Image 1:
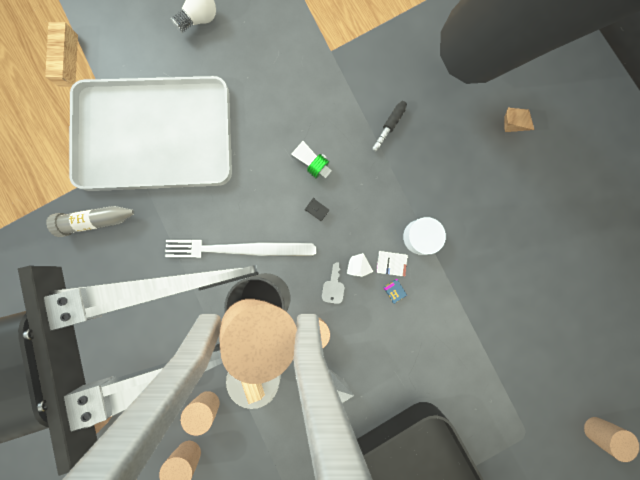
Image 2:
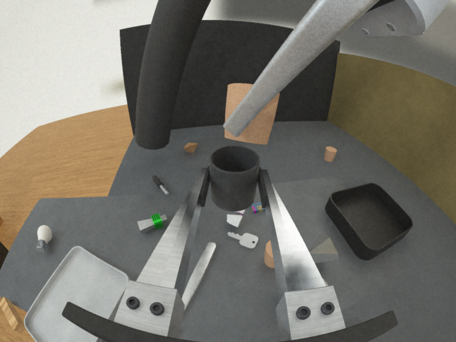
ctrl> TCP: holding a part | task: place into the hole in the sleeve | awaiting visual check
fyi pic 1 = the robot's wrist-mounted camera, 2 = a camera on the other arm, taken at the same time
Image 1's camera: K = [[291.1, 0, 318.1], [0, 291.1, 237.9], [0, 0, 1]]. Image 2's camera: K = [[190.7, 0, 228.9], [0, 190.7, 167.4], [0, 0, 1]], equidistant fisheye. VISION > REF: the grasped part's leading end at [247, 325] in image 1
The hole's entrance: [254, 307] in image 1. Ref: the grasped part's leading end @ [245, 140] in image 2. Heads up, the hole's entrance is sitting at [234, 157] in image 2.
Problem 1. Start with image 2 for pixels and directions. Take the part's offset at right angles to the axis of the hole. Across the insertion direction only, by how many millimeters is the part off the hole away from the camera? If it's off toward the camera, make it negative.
-1.4 mm

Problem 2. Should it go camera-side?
No.

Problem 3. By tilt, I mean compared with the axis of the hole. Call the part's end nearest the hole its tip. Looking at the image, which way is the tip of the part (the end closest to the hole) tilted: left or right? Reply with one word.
left

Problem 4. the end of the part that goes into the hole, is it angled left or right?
left

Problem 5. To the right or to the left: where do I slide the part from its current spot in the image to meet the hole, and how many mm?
To the left, 6.1 mm

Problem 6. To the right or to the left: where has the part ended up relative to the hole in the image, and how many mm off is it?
To the right, 6.1 mm

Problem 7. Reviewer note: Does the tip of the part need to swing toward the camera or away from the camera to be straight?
The tip needs to swing 23° away from the camera.

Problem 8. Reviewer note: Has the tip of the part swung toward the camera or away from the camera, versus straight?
The tip has swung 23° toward the camera.
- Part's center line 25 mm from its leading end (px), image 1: [258, 340]
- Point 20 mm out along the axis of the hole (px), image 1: [244, 315]
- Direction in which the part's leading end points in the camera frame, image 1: [-0.40, 0.04, 0.92]
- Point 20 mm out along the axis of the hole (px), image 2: [235, 128]
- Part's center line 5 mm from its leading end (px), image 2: [247, 131]
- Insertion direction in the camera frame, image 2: [-0.02, 0.81, 0.59]
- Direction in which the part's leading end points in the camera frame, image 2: [-0.15, 0.96, 0.24]
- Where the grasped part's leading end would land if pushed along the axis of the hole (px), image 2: [244, 159]
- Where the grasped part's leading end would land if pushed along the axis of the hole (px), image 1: [254, 319]
